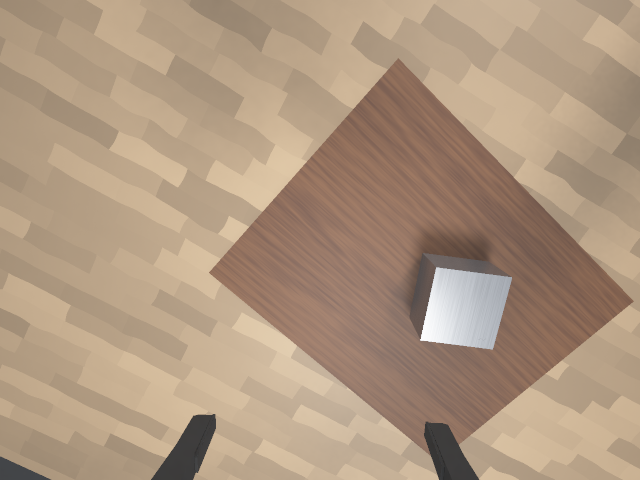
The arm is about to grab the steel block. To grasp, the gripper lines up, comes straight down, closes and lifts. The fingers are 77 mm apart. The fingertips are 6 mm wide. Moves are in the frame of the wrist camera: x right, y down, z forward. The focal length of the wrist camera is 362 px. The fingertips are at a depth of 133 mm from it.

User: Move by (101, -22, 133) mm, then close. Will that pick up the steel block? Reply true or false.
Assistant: true

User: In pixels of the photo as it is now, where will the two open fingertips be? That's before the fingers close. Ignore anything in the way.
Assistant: (404, 301) and (510, 304)

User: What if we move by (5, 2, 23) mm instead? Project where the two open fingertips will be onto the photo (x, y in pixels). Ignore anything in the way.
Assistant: (242, 399) and (419, 405)

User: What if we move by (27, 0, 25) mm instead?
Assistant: (294, 392) and (470, 398)

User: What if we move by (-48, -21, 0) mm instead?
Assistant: (87, 365) and (295, 372)

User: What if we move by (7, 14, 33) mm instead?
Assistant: (252, 416) and (419, 422)

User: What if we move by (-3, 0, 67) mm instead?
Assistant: (244, 360) and (383, 365)

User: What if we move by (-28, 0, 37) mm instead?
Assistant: (180, 382) and (343, 388)
